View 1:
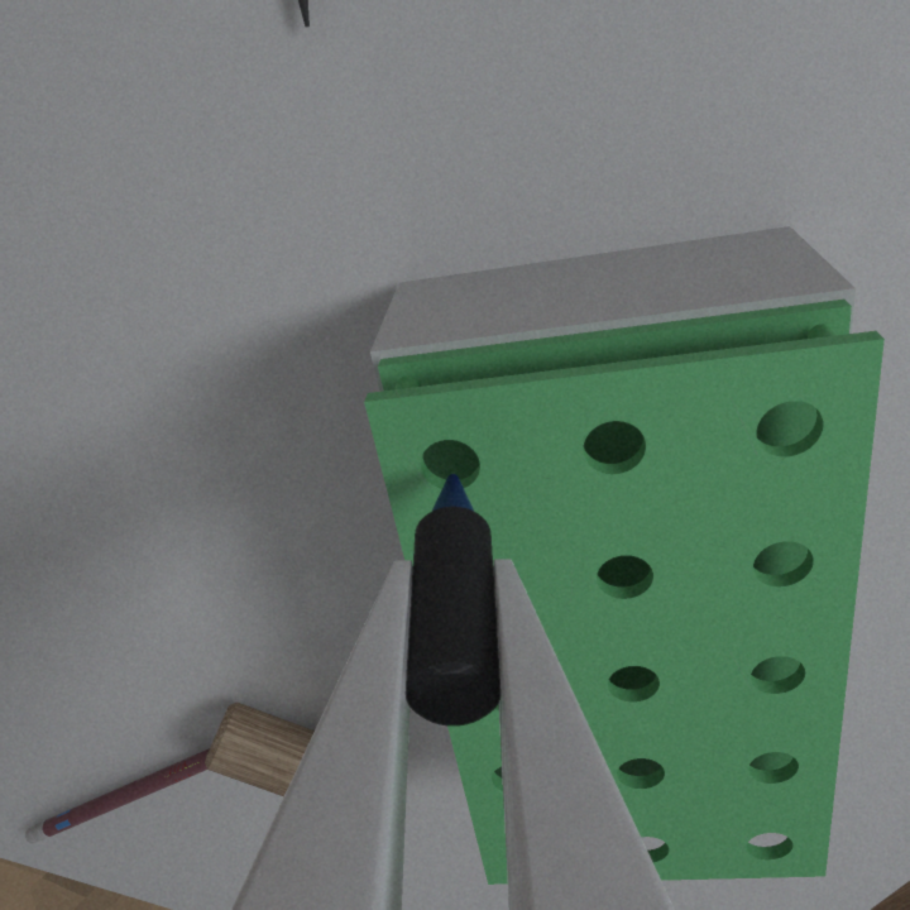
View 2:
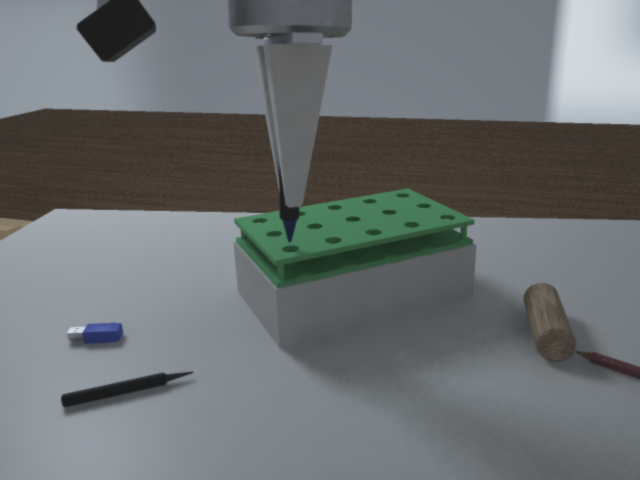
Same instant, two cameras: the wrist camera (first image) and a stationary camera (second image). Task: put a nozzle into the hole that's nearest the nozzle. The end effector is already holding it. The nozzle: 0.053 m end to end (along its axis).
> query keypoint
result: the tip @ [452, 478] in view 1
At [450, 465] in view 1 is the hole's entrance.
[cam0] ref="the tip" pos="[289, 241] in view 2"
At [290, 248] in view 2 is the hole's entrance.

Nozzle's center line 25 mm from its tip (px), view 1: [453, 564]
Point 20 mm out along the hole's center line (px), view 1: [441, 523]
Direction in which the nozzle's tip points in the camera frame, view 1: [0.00, -0.57, 0.82]
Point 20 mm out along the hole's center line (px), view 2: [289, 221]
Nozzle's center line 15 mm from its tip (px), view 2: [289, 221]
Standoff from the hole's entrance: 4.8 mm
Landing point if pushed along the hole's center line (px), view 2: [290, 248]
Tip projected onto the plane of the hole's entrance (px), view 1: [454, 465]
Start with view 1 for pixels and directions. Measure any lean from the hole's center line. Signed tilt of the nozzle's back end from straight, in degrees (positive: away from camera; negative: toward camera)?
+3°
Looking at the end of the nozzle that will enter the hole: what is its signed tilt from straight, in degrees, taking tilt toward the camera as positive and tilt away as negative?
3°
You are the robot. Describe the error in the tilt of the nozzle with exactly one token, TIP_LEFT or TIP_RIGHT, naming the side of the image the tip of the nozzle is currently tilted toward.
TIP_LEFT
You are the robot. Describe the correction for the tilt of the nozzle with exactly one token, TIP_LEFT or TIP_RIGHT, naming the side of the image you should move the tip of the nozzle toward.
TIP_RIGHT
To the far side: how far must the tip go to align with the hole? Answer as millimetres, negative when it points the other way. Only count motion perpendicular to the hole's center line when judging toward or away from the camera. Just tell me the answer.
0.2
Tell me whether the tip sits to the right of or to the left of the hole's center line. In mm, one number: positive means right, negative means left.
0.9
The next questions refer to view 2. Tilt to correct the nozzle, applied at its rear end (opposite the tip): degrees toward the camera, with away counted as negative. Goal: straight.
5°
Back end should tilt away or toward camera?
toward
